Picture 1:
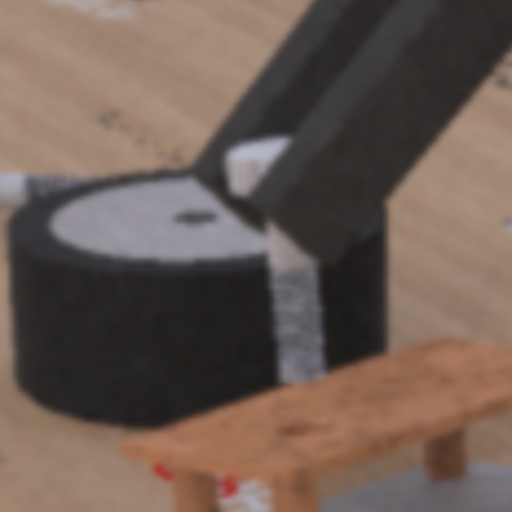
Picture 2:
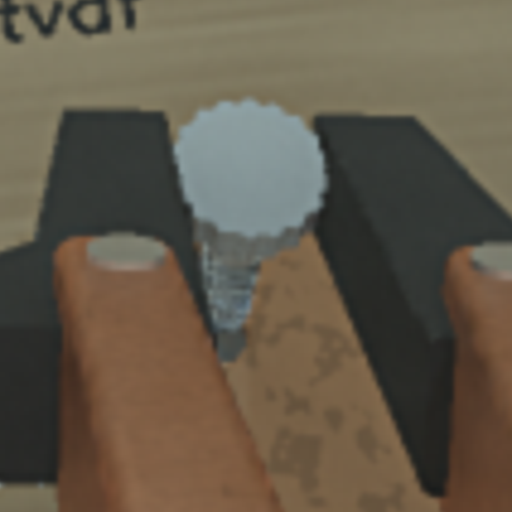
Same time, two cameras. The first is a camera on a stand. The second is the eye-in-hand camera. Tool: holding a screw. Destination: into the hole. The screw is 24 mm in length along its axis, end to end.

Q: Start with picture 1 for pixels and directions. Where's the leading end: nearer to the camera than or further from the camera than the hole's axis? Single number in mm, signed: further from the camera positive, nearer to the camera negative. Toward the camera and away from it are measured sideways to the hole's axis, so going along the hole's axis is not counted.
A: +0.1

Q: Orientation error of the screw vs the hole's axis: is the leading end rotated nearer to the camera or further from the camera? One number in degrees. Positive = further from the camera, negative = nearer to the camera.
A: 0

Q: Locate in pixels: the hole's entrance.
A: (306, 427)

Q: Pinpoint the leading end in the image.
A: (302, 377)

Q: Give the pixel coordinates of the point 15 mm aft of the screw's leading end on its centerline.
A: (290, 235)

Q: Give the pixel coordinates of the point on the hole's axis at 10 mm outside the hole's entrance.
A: (298, 334)

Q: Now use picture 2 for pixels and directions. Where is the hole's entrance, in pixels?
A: (214, 332)

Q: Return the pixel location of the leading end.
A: (220, 306)

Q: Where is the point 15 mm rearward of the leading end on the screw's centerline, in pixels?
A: (237, 223)

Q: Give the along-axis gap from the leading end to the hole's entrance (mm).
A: 5.4

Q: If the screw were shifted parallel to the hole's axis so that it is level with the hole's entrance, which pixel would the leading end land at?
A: (215, 333)

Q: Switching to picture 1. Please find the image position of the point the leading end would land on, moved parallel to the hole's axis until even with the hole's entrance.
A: (306, 426)
